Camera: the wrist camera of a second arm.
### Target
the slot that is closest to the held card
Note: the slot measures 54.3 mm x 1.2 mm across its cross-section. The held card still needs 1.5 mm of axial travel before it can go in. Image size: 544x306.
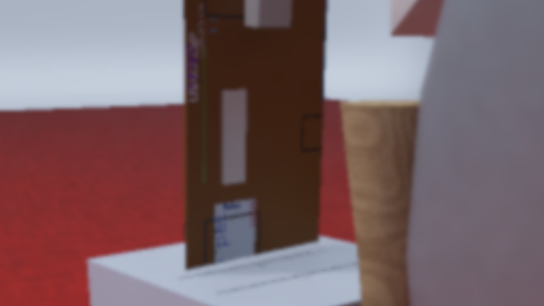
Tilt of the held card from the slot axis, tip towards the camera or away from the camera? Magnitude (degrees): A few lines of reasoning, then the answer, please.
If it were straight, the held card would be seen about 77° from end-on
It's seen about 74° from end-on
Its top leans 77 - 74 = 3° towards the camera, so its tip points away from the camera
Answer: 3° away

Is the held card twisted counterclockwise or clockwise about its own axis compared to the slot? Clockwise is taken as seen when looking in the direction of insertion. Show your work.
Across its tip, its midline runs from (189, 269) to (314, 242)
Matched to the slot, that would run from (184, 267) to (319, 243)
So it's rolled about 5° counterclockwise
Answer: counterclockwise
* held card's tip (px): (256, 255)
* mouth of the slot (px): (254, 263)
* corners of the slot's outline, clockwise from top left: (179, 277), (319, 250), (321, 251), (181, 278)
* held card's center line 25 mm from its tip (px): (257, 175)
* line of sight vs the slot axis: 77°
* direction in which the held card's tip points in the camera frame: [-0.04, 0.96, 0.27]
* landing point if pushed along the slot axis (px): (256, 259)
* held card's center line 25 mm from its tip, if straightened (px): (253, 174)
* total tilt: 4°
